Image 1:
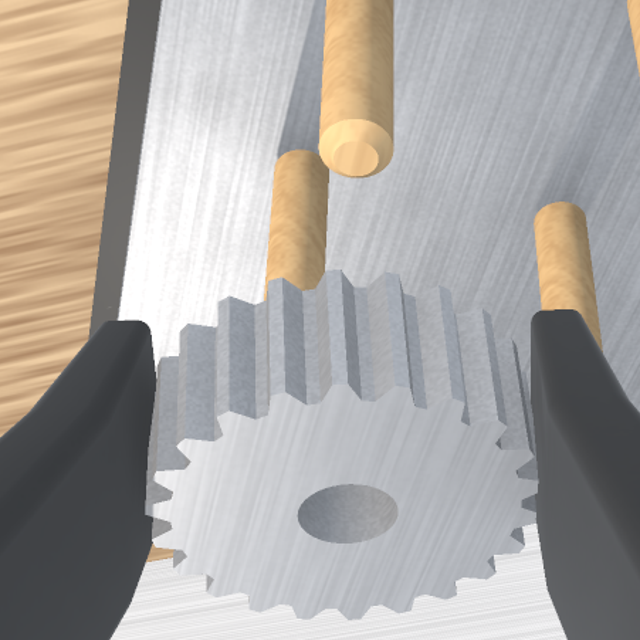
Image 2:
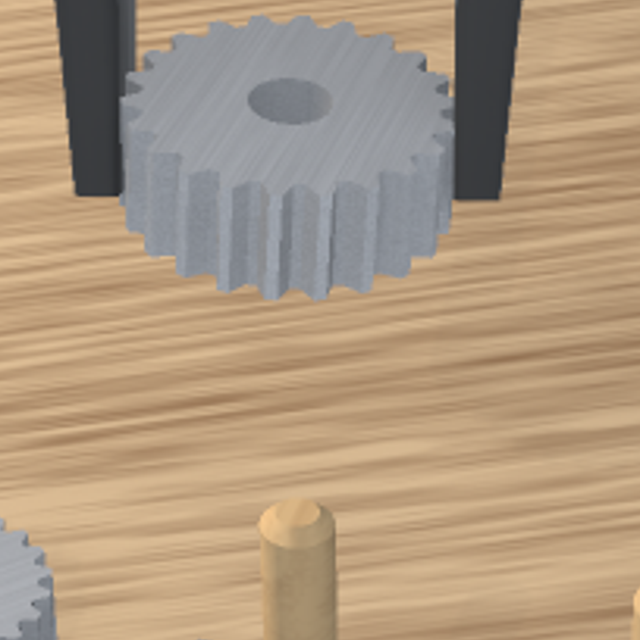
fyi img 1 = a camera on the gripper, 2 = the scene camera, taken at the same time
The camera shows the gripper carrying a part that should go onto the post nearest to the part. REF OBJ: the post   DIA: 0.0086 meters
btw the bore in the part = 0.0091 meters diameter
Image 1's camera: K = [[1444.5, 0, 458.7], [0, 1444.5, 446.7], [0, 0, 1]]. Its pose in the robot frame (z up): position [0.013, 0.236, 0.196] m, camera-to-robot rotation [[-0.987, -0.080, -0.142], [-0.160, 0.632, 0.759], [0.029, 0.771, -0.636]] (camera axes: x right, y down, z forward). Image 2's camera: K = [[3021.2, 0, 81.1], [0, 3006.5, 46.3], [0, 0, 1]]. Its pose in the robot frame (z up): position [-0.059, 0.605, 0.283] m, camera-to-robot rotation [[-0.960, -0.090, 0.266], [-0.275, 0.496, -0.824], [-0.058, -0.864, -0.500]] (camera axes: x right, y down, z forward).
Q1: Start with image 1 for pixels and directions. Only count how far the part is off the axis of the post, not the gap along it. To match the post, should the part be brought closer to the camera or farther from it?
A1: Farther
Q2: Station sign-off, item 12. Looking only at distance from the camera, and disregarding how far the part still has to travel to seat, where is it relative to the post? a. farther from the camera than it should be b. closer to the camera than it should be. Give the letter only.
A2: b
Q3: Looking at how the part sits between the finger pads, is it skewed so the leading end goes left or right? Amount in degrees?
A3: Left, 3.8°
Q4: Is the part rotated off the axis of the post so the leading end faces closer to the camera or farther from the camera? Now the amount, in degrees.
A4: Closer, 0.8°
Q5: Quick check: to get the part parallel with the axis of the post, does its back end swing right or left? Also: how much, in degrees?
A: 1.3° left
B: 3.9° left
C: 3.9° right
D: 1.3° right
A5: B
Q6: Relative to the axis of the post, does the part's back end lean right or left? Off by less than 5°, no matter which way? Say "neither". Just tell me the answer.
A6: neither
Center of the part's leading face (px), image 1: [341, 404]
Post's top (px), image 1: [356, 158]
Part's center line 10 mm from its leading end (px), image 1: [346, 487]
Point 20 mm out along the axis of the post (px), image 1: [352, 280]
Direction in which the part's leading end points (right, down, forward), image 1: [-0.10, -0.78, 0.62]
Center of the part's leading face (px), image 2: [285, 202]
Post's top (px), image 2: [297, 512]
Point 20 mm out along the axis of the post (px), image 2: [292, 369]
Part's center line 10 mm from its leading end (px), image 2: [289, 125]
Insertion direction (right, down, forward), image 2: [0.06, 0.86, 0.50]
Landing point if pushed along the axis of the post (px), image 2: [293, 495]
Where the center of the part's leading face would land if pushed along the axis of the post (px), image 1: [349, 137]
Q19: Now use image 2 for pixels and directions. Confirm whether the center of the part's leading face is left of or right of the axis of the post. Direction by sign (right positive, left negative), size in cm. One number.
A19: -0.03
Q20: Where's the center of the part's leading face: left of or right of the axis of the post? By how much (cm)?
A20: Left, 0.03 cm
